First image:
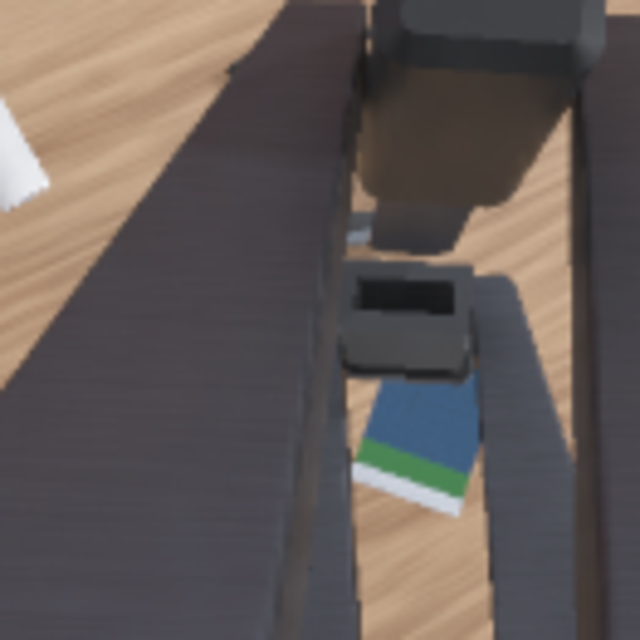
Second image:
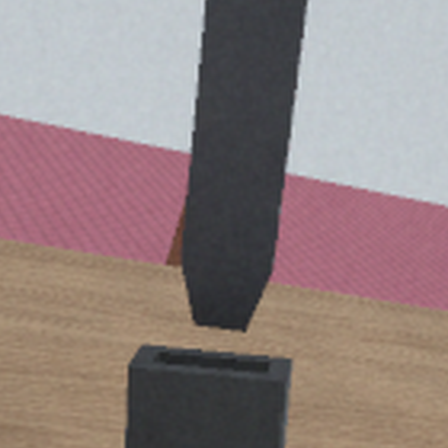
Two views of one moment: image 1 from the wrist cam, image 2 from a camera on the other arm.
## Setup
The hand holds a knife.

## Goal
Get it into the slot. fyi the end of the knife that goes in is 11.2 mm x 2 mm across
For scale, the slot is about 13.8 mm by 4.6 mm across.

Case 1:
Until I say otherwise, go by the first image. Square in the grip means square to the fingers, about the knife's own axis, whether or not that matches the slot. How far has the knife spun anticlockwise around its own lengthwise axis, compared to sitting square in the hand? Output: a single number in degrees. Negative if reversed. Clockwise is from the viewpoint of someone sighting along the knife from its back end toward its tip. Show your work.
Across its tip, its midline runs from (385, 249) to (431, 252)
Square in the fingers, that would run from (385, 249) to (431, 252)
So it's rolled about 0°
Final answer: 0

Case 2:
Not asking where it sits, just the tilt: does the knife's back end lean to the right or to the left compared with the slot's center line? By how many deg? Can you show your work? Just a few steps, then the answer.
Tip at (408, 251)
50 mm back along its center line: (426, 197)
If it were straight, that would be at (406, 177)
The difference has a component of 20.8 px to the right
At about 8.69 px/mm, that's 20.8 / 8.69 = 2.4 mm
Its back end leans asin(2.4 / 50) = 3° that way, so its tip points to the left
Final answer: Right, 3°

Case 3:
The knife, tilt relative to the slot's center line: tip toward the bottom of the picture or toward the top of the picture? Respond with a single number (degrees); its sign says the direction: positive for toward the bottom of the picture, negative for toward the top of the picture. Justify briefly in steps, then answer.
Tip at (408, 251)
50 mm back along its center line: (426, 197)
If it were straight, that would be at (406, 177)
The difference has a component of 19.0 px toward the bottom of the picture
At about 8.64 px/mm, that's 19.0 / 8.64 = 2.2 mm
Its back end leans asin(2.2 / 50) = 3° that way, so its tip points toward the top of the picture
Final answer: -3

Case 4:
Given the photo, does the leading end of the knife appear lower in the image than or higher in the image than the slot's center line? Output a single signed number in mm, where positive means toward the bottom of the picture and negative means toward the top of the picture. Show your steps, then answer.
Tip at (408, 251), slot at (405, 295)
Gap along the axis ≈ 2.8 mm
Pushed straight in, it lands at (408, 254)
Its miss has a component of 41.5 px toward the top of the picture
Scale that way ≈ 7.21 px/mm
Offset = 41.5 / 7.21 = 5.8 mm
Final answer: -5.8
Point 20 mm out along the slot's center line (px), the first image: (404, 273)
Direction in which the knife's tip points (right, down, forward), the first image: [-0.08, 0.26, 0.96]
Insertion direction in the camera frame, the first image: [-0.03, 0.31, 0.95]
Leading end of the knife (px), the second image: (220, 327)
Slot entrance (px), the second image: (211, 362)
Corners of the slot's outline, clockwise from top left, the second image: (158, 351), (270, 362), (267, 373), (151, 362)
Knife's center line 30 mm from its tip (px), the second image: (248, 77)
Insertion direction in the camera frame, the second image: [-0.05, 0.92, 0.38]
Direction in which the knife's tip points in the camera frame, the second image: [-0.10, 0.90, 0.42]
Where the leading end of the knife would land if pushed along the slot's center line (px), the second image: (218, 349)

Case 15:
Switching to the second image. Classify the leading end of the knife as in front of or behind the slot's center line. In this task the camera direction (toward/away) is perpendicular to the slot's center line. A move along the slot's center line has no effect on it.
Behind

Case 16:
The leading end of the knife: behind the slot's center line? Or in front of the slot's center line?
Behind
